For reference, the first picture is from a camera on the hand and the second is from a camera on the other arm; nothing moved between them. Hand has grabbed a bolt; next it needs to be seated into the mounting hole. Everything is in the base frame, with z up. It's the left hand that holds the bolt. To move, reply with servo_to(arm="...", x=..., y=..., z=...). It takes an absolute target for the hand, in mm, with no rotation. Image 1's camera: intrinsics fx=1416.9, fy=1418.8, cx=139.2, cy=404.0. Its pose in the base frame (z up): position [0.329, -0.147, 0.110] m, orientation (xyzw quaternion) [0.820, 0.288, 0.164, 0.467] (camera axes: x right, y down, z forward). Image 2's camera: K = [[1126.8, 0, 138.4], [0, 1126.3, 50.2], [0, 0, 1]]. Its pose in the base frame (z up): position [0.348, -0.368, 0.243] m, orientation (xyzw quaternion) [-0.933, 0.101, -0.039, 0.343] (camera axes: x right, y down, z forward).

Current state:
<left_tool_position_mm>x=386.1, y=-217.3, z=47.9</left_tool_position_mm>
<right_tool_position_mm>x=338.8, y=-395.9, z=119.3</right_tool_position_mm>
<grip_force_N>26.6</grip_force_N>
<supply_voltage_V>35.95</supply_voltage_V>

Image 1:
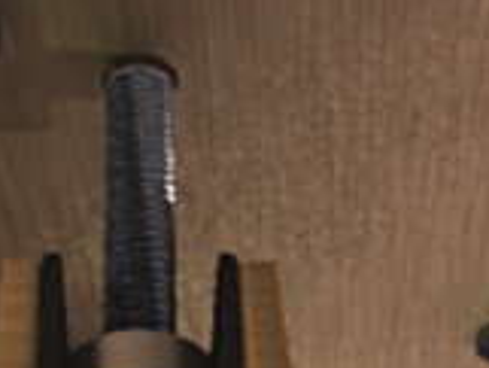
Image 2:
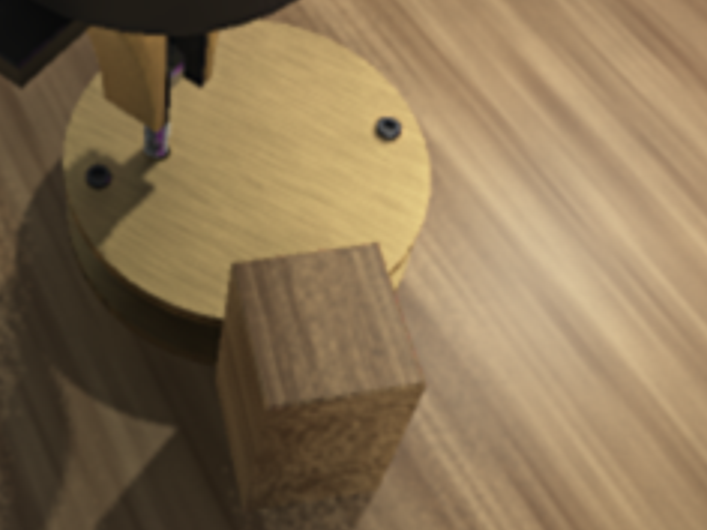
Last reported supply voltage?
35.95 V
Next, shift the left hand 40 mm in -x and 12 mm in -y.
servo_to(arm="left", x=346.1, y=-229.3, z=47.9)
